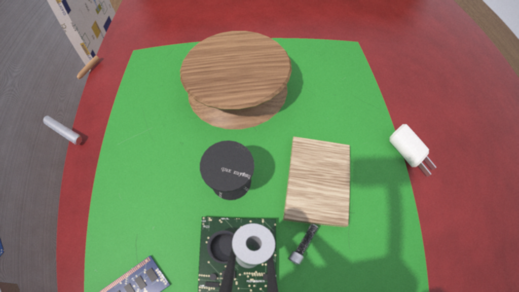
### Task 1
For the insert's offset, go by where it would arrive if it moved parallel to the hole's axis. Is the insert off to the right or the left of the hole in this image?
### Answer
The right
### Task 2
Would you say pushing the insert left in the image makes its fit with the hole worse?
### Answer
No
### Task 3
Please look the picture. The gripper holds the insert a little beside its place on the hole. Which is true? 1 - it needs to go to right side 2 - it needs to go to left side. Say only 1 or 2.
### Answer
2
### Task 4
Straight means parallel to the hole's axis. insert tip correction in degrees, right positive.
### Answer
7
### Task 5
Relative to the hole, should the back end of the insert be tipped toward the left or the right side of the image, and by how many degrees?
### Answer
Toward the left side, 7 degrees
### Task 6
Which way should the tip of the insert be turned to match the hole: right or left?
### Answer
Right
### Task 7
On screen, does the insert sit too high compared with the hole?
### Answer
No
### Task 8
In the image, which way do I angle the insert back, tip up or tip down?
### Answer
Tip up
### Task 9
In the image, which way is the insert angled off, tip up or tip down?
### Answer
Tip down
